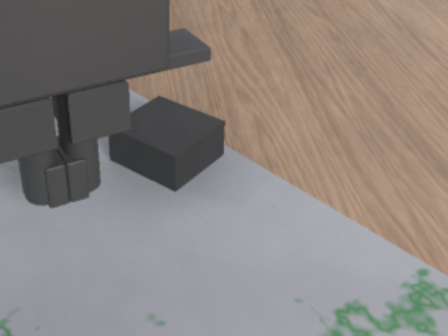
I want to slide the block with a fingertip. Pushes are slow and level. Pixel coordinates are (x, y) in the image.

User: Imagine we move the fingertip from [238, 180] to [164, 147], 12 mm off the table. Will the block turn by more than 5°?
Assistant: Yes
